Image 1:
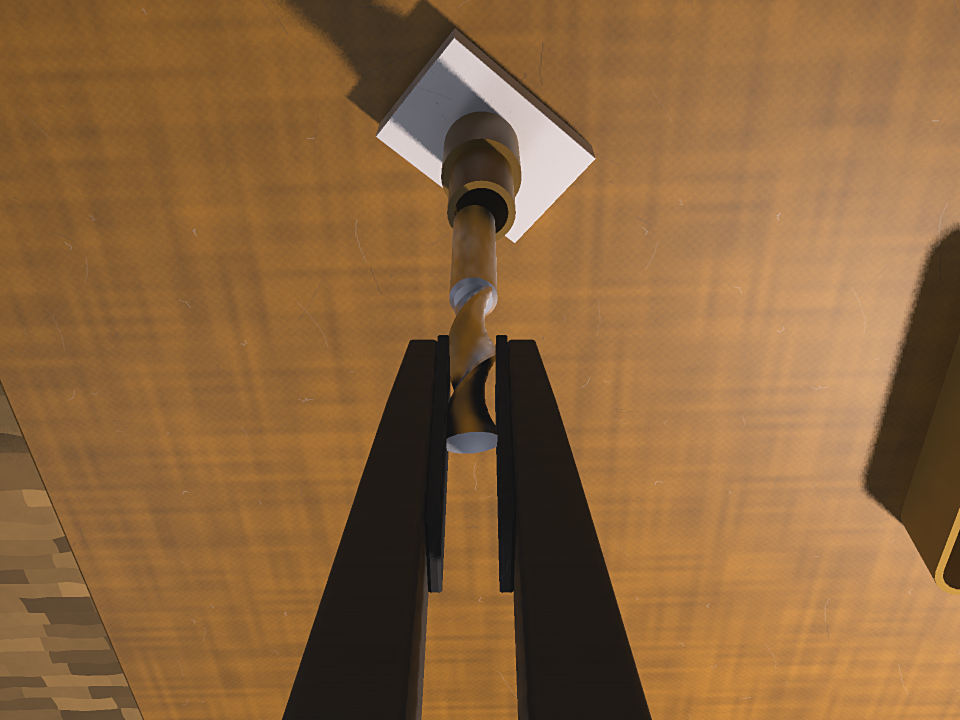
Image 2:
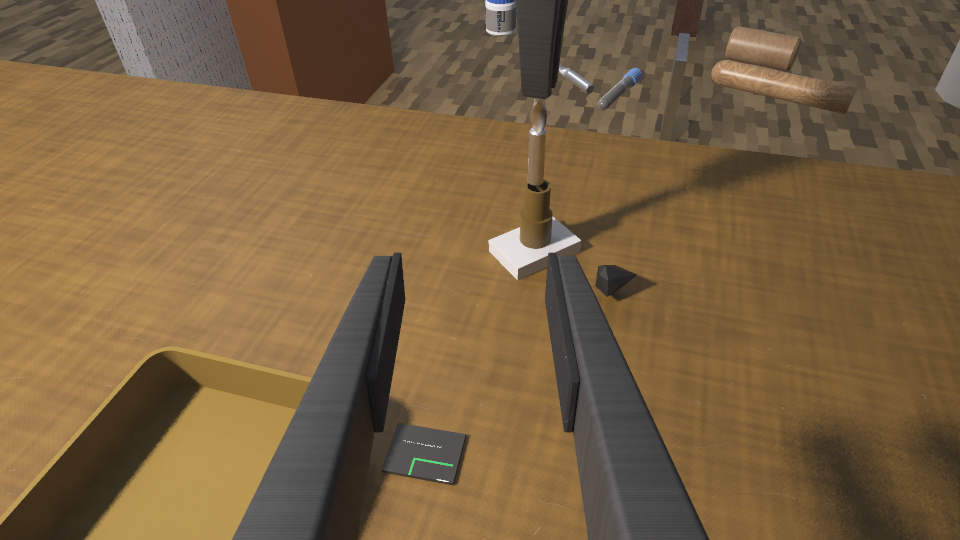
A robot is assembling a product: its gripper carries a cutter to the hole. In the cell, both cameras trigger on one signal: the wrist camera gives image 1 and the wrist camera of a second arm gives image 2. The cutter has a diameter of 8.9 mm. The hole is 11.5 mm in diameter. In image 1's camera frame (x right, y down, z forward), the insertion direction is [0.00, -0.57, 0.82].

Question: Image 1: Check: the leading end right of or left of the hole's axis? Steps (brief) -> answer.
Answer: Leading end at [474, 222], hole at [481, 213]
Gap along the axis ≈ 1.1 mm
Pushed straight in, it lands at [474, 220]
Its miss has a component of 7.1 px left
Scale that way ≈ 4.67 px/mm
Offset = 7.1 / 4.67 = 1.5 mm
Answer: Left

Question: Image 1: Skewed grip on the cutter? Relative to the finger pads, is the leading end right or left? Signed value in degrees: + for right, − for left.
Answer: 0

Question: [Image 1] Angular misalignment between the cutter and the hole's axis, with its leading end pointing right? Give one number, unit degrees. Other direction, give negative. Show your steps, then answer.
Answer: Leading end at [474, 222]
50 mm back along its center line: [472, 353]
If it were straight, that would be at [472, 353]
The difference has a component of 0.0 px left
At about 6.01 px/mm, that's 0.0 / 6.01 = 0.0 mm
Its rear end leans asin(0.0 / 50) = 0° that way
Answer: 0

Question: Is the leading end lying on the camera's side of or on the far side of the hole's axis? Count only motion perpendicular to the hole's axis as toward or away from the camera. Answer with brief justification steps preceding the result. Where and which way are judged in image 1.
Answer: Image 1: leading end at [474, 222], hole at [481, 213]
Image 2: leading end at [535, 182], hole at [537, 185]
Let g be the gap along the axis, d the offset away from image 1's camera, and s the offset to the right in image 1
s ≈ -1.5 mm
In image 1 it looks 2.0 mm out along the axis: 0.42 g + 0.91 d + 0.01 s = 2.0
In image 2 it looks 1.9 mm out along the axis: 0.83 g + 0.13 d - 0.55 s = 1.9
Solving: g = 1.0 mm, d = 1.7 mm
Answer: Far side
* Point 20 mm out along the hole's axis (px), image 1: [481, 256]
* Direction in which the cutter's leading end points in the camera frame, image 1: [0.00, -0.57, 0.82]
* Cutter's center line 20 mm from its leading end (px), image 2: [536, 151]
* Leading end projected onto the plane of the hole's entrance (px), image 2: [535, 183]

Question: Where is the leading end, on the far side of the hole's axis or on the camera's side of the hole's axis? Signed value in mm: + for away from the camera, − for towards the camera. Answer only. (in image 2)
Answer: +1.9

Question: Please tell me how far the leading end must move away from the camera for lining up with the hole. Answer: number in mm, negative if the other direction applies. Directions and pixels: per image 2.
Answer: -1.9
